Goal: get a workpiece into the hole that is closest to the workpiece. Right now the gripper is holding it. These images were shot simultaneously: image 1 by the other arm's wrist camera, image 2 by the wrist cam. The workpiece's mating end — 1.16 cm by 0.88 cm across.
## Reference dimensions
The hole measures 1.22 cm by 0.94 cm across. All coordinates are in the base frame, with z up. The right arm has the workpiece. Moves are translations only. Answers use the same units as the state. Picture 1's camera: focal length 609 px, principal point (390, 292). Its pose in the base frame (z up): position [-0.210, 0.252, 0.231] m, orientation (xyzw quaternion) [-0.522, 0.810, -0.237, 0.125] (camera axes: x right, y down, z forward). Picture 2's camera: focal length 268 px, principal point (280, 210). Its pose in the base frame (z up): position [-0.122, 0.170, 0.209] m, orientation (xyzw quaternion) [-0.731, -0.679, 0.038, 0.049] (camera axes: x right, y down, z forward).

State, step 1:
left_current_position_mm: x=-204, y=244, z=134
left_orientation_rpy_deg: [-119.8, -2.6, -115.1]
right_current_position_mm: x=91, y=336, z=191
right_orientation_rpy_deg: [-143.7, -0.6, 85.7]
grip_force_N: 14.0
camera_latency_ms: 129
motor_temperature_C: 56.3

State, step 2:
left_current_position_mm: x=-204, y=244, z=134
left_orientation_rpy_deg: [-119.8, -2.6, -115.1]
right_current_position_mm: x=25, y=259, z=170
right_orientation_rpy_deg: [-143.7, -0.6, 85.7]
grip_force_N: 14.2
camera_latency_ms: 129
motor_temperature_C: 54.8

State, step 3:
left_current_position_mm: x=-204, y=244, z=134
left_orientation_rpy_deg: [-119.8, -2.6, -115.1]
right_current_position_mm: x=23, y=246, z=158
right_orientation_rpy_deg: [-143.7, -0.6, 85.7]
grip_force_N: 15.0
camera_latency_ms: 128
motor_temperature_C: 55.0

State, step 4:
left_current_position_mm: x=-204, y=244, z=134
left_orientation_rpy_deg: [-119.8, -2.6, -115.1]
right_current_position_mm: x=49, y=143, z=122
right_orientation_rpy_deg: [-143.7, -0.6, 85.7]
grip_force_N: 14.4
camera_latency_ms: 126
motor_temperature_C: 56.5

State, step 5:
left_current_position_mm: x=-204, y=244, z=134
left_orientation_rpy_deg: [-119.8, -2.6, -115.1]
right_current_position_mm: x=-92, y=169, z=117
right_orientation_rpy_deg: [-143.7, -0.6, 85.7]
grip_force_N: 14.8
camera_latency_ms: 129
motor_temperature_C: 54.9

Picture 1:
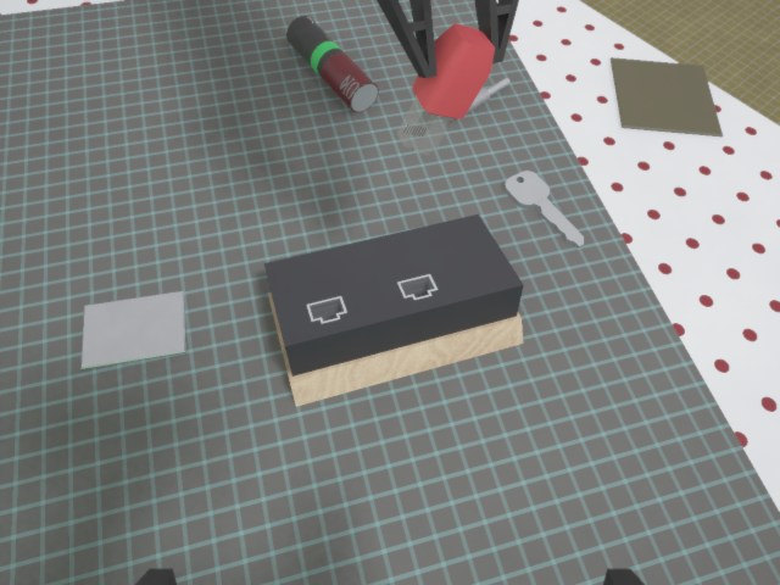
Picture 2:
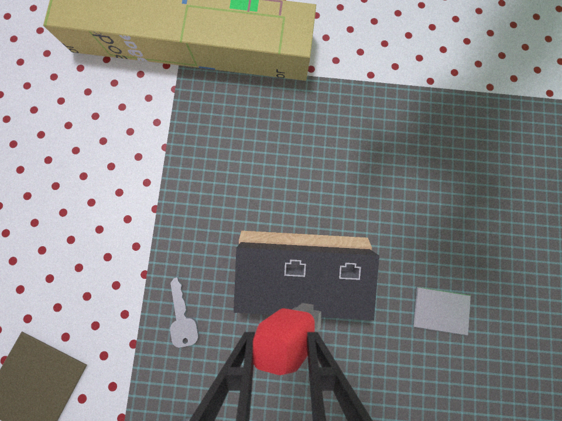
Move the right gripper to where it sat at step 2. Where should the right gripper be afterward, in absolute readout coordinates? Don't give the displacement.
x=25, y=259, z=170

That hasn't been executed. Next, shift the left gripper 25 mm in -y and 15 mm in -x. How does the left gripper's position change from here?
x=-15, y=-25, z=0

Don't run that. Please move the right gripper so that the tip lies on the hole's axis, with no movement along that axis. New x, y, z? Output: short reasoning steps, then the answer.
Now at x=-92, y=169, z=117
Move by x=0, y=-2, z=0
x: -92 + 0 = -92
y: 169 - 2 = 167
z: 117 + 0 = 117
Final answer: x=-92, y=167, z=117

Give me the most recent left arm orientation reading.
[-119.8, -2.6, -115.1]
